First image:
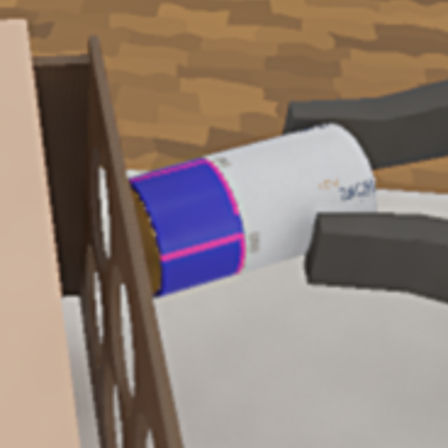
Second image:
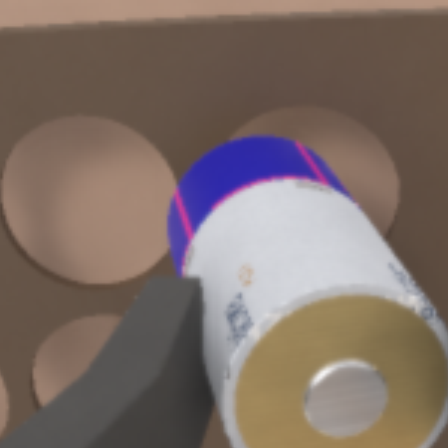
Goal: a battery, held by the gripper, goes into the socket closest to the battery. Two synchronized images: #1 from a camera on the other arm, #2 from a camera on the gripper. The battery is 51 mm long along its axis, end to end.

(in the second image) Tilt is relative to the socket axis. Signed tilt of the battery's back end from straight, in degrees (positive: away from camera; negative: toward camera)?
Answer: -3°
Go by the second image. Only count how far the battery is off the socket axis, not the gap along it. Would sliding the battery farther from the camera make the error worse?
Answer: Yes
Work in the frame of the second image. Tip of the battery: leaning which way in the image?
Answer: Left
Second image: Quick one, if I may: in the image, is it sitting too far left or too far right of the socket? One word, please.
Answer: left
